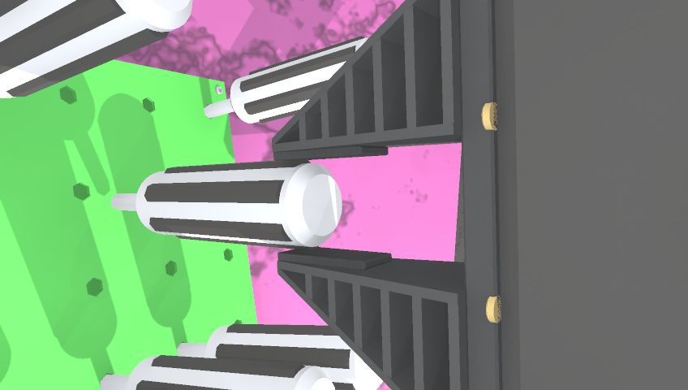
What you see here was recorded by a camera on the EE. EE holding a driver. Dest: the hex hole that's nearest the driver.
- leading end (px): [118, 201]
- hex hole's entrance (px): [82, 190]
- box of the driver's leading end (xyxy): [110, 193, 125, 209]
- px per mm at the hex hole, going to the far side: 2.5
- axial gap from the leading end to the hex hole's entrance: 6 mm
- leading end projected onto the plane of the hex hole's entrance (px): [108, 203]

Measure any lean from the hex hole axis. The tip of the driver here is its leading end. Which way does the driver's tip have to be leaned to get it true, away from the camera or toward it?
Toward

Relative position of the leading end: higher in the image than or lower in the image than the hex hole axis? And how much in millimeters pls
7 mm lower

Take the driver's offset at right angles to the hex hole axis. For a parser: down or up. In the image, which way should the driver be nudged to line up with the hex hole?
up

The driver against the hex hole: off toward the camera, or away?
away

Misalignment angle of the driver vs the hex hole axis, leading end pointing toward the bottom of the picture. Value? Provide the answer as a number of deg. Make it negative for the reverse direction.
-5.4
